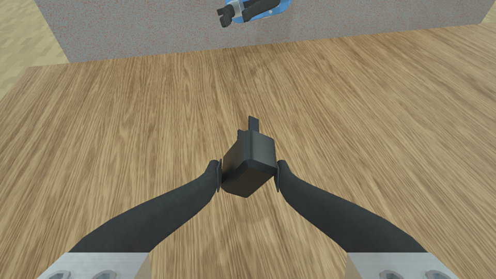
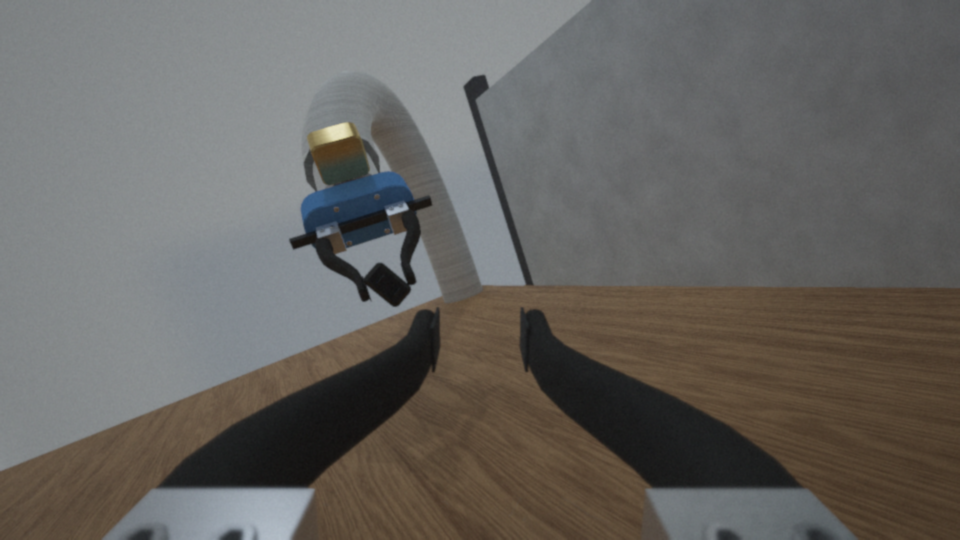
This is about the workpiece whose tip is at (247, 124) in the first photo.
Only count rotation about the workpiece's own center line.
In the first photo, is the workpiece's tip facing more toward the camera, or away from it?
away

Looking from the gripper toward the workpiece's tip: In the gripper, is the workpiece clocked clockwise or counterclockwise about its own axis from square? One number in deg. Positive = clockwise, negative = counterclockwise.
+30.6
